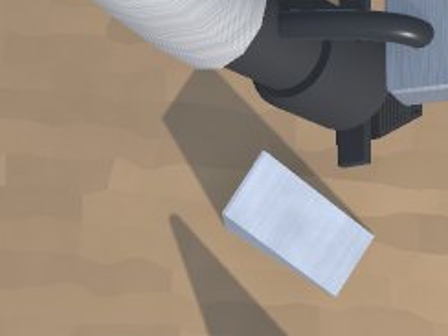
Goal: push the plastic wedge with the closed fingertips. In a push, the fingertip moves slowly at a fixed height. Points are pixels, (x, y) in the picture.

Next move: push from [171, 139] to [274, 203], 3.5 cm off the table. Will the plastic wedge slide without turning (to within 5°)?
Yes.

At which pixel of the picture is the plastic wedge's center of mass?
[283, 217]
